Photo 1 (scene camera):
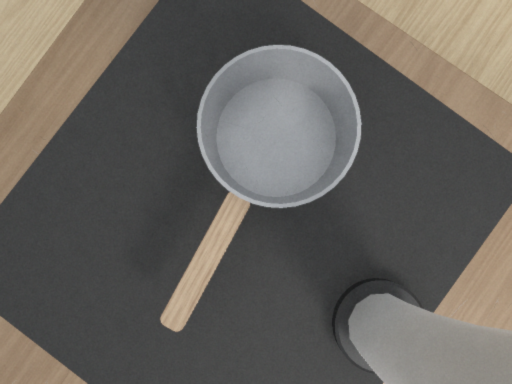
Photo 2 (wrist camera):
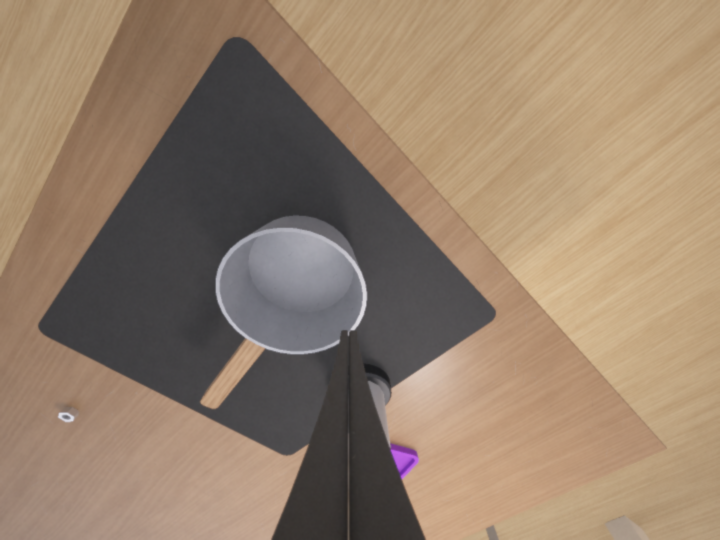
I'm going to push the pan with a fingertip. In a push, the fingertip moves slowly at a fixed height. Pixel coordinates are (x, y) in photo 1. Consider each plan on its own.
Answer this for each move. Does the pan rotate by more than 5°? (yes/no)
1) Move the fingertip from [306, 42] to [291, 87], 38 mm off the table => no
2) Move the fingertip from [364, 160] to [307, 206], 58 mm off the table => yes
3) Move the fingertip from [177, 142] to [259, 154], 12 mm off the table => yes
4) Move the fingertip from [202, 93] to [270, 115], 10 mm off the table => yes
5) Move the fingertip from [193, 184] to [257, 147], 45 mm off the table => no
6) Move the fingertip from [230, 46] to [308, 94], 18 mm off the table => yes
